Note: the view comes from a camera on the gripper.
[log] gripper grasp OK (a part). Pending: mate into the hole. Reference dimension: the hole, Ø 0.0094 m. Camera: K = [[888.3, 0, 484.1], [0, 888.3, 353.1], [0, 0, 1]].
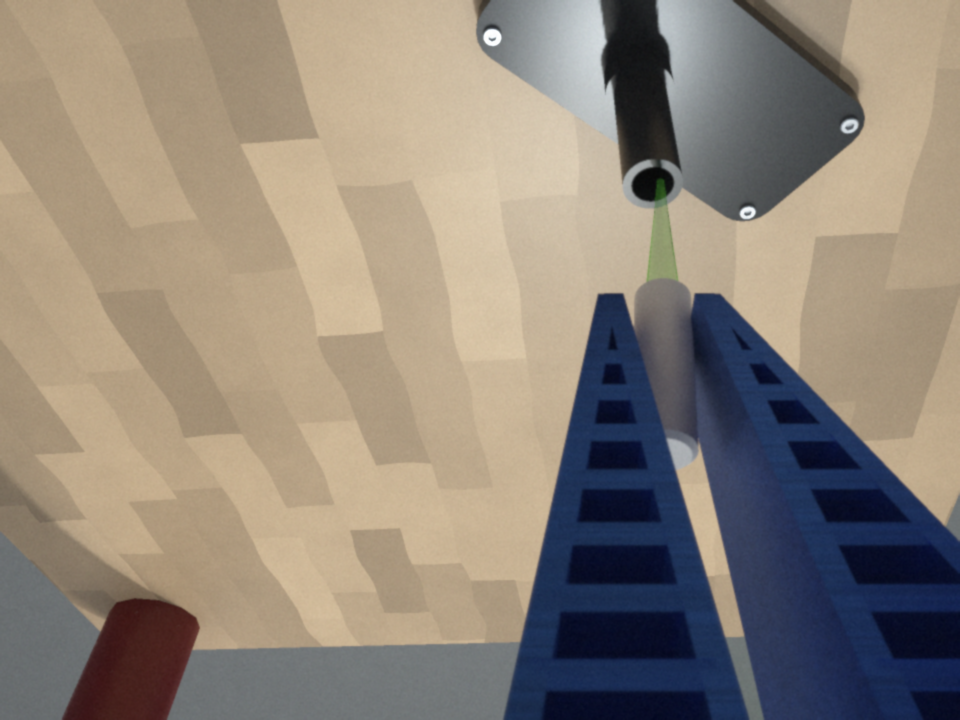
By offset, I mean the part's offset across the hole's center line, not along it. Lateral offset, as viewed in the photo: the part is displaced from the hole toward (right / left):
Right
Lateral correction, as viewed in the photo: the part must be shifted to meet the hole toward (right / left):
Left
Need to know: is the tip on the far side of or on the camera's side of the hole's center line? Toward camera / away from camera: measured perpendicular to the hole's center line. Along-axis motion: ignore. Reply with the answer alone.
Camera's side
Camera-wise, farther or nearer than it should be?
Nearer
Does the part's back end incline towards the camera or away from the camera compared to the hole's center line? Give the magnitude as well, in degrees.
Towards, 1°
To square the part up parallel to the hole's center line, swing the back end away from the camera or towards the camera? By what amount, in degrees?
Away, 1°
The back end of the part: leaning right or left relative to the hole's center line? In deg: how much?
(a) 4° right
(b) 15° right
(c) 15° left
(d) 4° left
d
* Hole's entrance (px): [652, 184]
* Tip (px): [660, 181]
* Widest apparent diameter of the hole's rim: 44 px
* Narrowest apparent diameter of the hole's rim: 34 px
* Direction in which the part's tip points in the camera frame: [0.13, -0.72, 0.68]
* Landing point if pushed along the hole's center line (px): [659, 176]
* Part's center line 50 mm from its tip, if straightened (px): [685, 346]
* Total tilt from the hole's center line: 5°
